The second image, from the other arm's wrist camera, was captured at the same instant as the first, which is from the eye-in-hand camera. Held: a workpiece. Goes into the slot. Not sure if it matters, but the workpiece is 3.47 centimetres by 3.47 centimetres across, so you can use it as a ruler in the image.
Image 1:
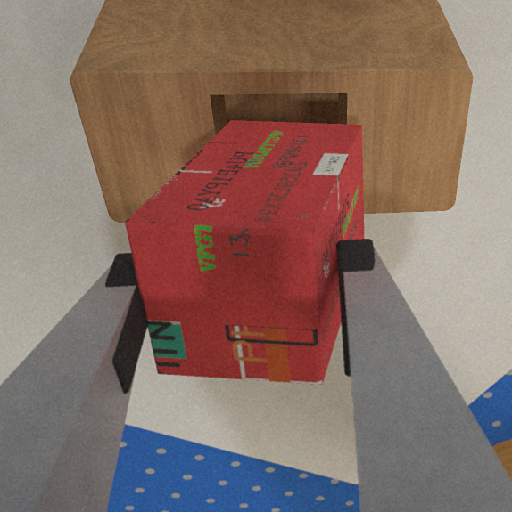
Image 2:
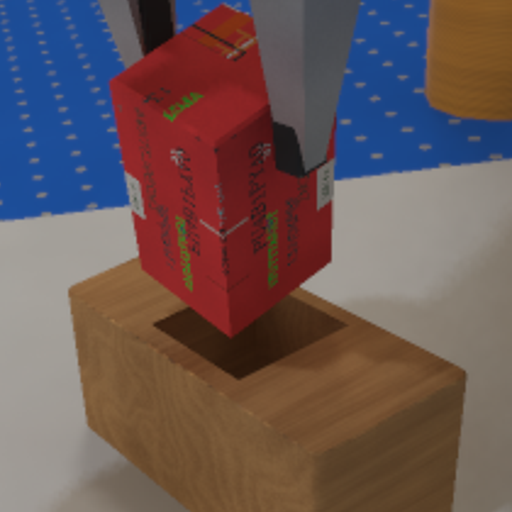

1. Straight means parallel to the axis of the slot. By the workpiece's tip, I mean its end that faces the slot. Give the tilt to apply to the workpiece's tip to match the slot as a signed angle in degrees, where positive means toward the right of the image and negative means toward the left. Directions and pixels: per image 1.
-14°
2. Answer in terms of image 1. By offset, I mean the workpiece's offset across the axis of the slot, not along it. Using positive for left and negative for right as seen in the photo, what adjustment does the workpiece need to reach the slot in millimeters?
+5 mm
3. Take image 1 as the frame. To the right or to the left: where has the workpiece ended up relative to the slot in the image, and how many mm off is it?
To the right, 5 mm
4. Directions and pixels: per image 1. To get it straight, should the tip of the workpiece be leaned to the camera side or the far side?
Lean it 13° to the camera side.
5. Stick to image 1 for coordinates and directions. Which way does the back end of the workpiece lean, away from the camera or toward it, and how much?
Toward the camera, 13 degrees.
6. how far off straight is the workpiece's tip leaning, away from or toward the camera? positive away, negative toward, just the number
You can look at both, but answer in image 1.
+13°
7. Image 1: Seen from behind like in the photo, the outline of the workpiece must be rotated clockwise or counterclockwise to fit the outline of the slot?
clockwise
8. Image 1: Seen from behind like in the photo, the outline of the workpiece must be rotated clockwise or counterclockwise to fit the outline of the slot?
clockwise
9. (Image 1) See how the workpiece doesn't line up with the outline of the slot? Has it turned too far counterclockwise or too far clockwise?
counterclockwise
